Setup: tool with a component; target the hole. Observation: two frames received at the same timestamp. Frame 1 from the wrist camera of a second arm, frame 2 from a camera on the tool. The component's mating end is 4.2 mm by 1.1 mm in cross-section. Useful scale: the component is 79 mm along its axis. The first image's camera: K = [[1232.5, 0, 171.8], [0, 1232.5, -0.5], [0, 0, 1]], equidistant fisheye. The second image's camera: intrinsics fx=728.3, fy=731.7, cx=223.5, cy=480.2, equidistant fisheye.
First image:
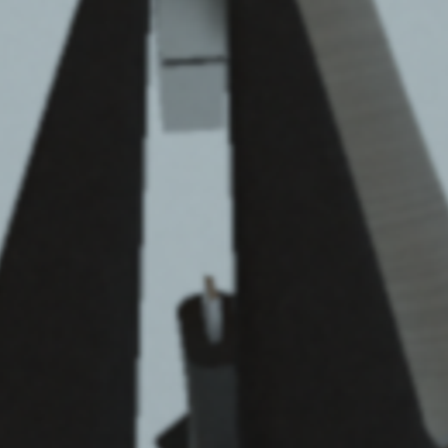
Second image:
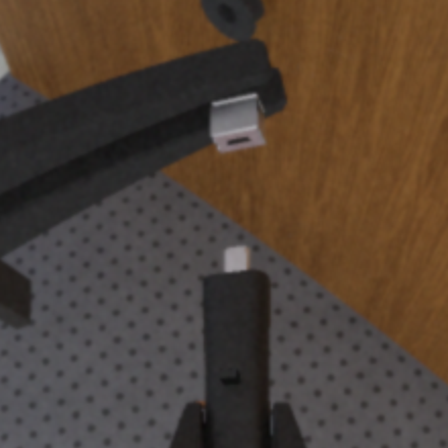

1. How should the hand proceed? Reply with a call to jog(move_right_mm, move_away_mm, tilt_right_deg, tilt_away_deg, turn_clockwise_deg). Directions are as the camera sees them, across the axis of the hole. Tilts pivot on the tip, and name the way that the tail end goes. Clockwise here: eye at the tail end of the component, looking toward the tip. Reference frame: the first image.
jog(-2.0, -0.2, -2, -1, -4)
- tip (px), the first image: (211, 287)
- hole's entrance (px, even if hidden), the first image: (189, 103)
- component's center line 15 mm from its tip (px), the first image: (215, 374)
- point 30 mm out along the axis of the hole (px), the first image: (191, 319)
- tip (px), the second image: (236, 248)
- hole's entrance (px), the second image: (238, 140)
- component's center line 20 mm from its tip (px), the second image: (237, 357)
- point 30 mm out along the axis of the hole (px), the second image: (240, 280)
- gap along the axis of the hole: 25.1 mm
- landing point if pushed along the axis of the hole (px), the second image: (235, 134)
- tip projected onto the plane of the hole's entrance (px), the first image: (211, 101)
